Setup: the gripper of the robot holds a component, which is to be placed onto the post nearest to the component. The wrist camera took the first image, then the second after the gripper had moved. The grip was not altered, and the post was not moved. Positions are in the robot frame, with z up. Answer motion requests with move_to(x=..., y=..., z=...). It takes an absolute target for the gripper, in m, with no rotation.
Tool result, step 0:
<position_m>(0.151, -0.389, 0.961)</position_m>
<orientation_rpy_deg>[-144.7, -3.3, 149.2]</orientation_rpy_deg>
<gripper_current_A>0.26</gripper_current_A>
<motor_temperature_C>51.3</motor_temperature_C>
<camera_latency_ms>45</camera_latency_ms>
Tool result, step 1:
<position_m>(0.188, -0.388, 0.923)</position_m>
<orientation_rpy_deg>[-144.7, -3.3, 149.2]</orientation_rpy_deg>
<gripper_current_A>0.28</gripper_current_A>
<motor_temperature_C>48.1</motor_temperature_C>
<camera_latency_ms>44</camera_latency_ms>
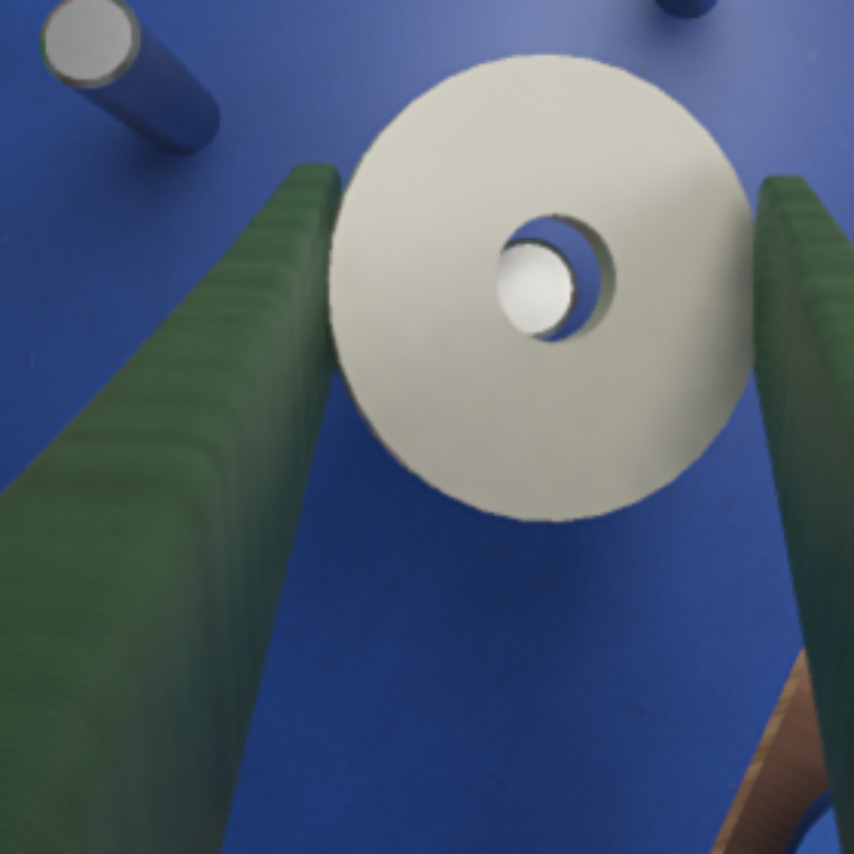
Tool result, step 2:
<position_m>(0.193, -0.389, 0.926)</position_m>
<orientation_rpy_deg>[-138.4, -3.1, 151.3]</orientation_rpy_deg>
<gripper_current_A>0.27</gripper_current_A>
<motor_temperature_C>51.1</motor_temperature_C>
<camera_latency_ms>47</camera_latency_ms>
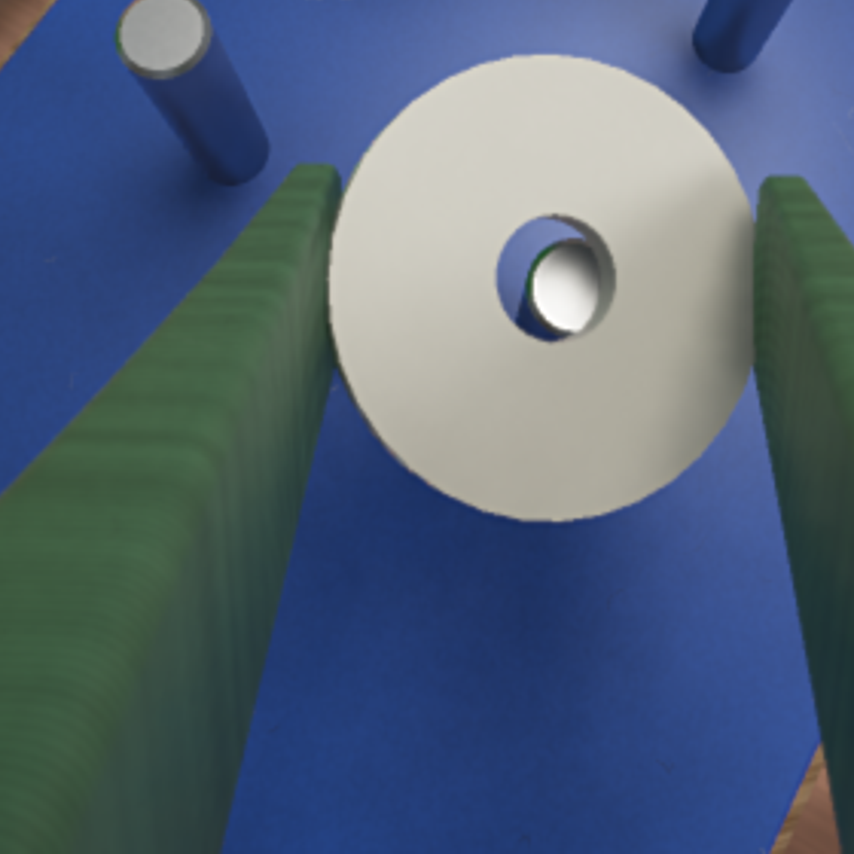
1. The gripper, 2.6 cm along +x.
move_to(x=0.219, y=-0.389, z=0.926)
